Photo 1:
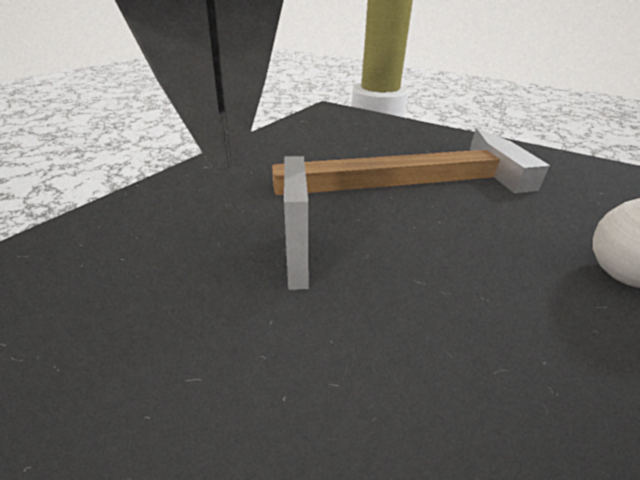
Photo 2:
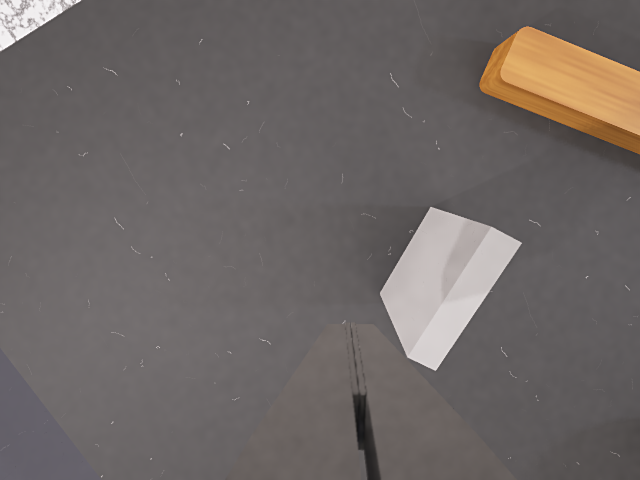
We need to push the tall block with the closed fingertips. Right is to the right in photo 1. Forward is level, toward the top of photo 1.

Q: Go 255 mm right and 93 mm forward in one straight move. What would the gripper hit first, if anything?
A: Nothing
